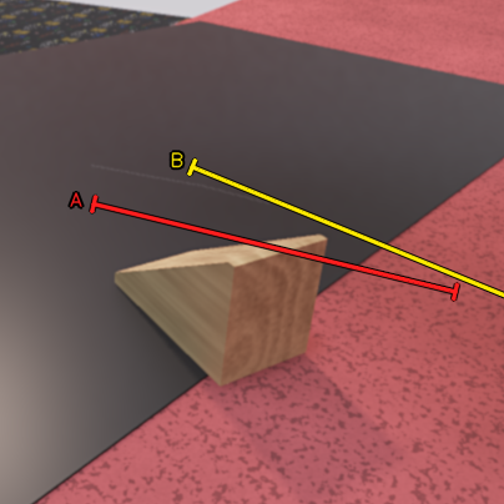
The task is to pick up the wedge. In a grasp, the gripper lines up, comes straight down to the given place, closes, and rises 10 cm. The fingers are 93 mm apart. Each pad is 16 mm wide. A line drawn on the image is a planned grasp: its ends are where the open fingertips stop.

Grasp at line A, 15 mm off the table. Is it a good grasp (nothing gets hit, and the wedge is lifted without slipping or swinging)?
No.
